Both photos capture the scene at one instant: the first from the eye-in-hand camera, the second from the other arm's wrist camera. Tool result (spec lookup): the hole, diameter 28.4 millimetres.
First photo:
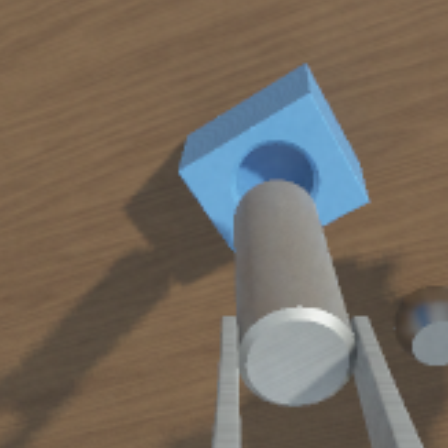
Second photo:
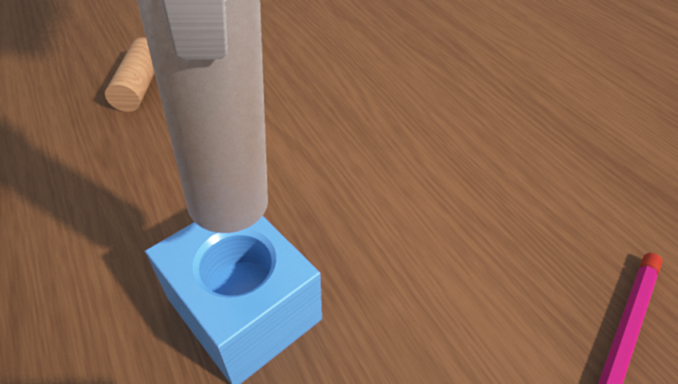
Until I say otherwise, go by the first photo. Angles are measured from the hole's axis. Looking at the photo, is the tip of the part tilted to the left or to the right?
To the left.
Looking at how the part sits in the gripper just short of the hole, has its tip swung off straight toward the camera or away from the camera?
Its tip has swung 3.7° away from the camera.
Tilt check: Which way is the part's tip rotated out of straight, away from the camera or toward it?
The tip is rotated 3.7° away from the camera.
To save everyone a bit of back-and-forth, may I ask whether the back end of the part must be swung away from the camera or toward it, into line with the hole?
Away
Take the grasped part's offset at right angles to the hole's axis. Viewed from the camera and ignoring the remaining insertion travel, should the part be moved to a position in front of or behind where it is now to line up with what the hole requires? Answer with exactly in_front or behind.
behind
